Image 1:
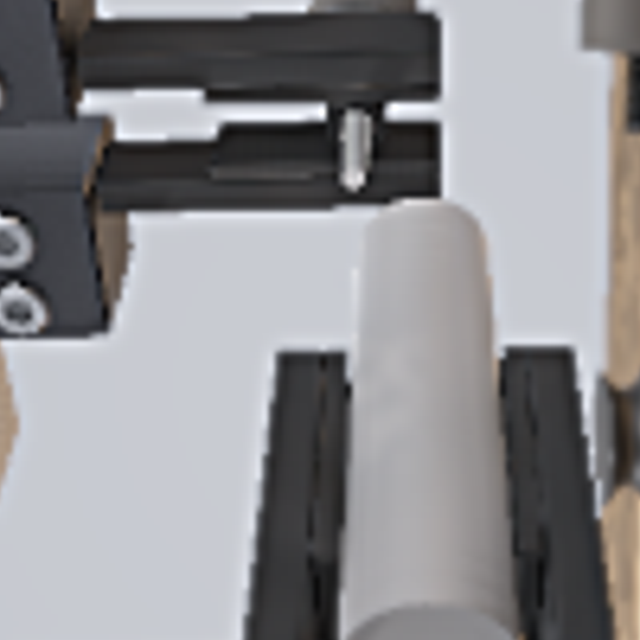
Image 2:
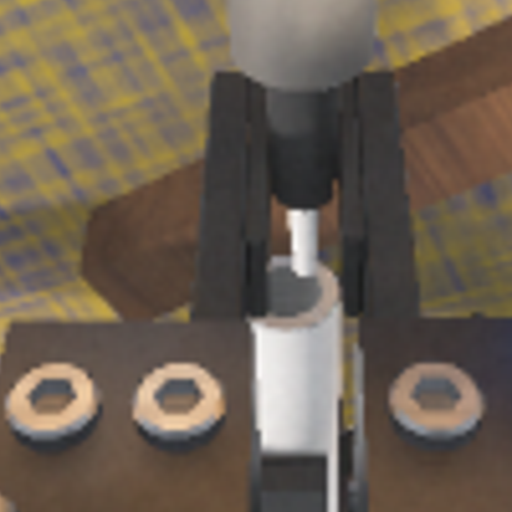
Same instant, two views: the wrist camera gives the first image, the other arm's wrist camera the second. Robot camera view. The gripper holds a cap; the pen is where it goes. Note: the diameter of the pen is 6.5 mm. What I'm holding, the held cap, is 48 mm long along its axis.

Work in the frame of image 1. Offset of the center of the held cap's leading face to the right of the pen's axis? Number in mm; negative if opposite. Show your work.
Leading end at (423, 252), pen at (353, 178)
Gap along the axis ≈ 9.5 mm
Pushed straight on, it lands at (422, 196)
Its miss has a component of 69.1 px right
Scale that way ≈ 10.94 px/mm
Offset = 69.1 / 10.94 = 6.3 mm
So: 6.3
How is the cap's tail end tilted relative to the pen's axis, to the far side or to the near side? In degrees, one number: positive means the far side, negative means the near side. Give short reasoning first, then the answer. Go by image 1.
If it were straight, the cap would be seen about 32° from end-on
It's seen about 32° from end-on
Its tail end leans 32 - 32 = 0°
So: 0
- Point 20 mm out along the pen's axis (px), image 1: (346, 302)
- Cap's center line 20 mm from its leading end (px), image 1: (425, 393)
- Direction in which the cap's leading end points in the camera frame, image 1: [0.01, -0.61, 0.79]
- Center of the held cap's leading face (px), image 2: (286, 290)
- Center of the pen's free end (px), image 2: (305, 268)
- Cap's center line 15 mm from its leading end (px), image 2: (288, 384)
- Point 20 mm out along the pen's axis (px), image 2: (306, 402)
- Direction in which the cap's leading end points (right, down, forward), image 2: [-0.03, -0.80, -0.60]
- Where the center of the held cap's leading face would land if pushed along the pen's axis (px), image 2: (284, 224)
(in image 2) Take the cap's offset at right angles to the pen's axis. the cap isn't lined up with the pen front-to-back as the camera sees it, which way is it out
back, away from the camera
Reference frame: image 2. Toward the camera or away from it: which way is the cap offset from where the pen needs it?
Away
